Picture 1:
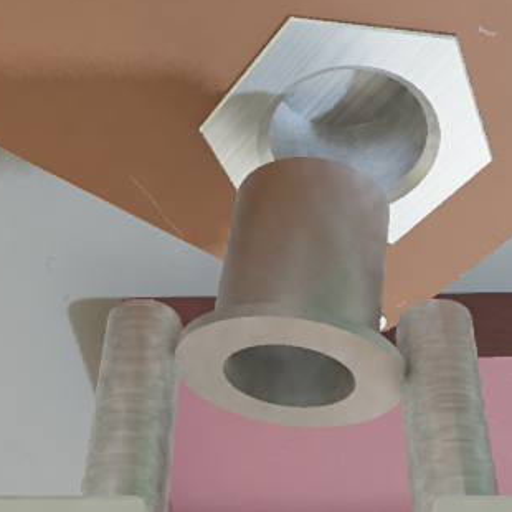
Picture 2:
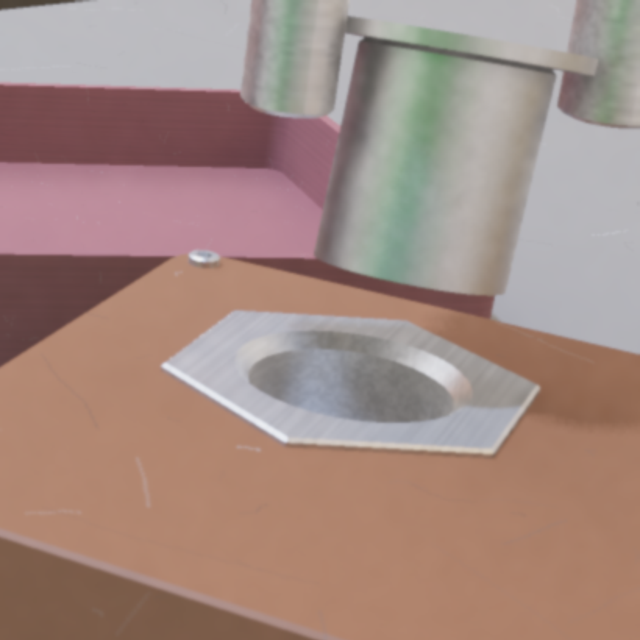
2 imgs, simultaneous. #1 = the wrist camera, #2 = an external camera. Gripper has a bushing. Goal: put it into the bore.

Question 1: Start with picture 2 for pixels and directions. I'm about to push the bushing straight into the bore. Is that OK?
Not yet. Swing the bushing's tail end 3 degrees to the left and 11 degrees nearer to the camera, pivoting on its leading end. Move the bushing 5 mm to the left and 4 mm nearer to the camera. Then push it straight in.
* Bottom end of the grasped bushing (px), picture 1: (312, 210)
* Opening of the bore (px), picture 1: (348, 146)
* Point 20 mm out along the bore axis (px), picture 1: (353, 228)
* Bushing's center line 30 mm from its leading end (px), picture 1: (289, 373)
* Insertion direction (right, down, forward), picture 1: [0.00, -0.79, 0.61]
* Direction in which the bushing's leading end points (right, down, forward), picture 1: [0.12, -0.87, 0.47]
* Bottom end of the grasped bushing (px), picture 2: (408, 272)
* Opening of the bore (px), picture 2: (352, 374)
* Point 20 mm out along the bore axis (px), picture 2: (375, 230)
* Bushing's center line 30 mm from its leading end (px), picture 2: (459, 42)
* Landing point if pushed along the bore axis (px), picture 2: (391, 368)
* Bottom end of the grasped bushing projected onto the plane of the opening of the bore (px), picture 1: (311, 155)

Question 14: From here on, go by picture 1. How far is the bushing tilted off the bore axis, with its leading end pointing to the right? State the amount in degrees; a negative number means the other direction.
8

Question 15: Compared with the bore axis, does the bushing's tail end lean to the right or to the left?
Left
